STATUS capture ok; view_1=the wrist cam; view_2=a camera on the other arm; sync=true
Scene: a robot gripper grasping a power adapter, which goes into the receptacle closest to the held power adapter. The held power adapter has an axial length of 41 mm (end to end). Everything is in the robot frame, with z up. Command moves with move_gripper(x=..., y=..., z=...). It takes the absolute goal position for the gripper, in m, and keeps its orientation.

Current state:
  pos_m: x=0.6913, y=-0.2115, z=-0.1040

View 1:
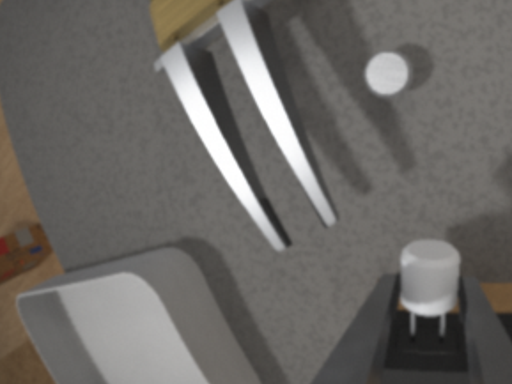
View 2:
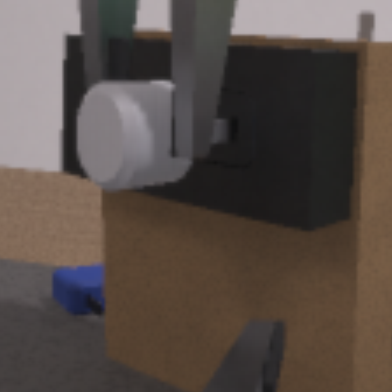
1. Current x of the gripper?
0.6913 m
